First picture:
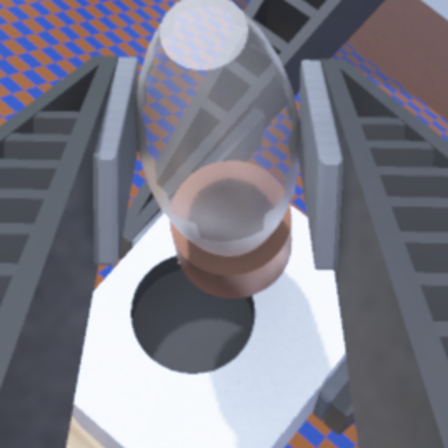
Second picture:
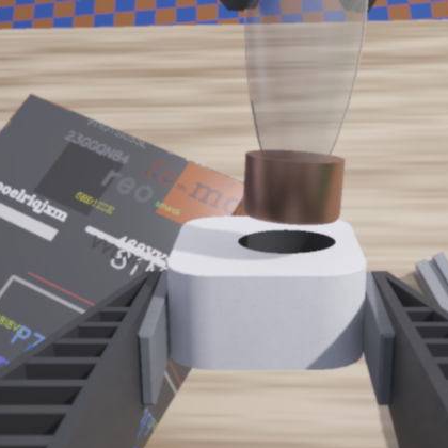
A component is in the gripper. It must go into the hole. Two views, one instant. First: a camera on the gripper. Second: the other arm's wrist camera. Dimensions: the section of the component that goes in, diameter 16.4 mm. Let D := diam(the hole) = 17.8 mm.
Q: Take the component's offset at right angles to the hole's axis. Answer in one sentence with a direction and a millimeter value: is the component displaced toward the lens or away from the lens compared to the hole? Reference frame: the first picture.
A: It is displaced 8 mm away from the lens.
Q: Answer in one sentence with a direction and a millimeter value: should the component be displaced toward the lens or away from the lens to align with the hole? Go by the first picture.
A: It should be displaced 8 mm toward the lens.
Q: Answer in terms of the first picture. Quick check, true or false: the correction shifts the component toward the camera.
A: True
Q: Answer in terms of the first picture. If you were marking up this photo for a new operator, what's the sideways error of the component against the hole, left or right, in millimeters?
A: Right, 6 mm
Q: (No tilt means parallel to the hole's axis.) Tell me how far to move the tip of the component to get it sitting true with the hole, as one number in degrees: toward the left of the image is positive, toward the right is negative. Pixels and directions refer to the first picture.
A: 4°
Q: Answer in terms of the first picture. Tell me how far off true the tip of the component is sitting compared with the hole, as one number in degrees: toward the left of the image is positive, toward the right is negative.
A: -4°
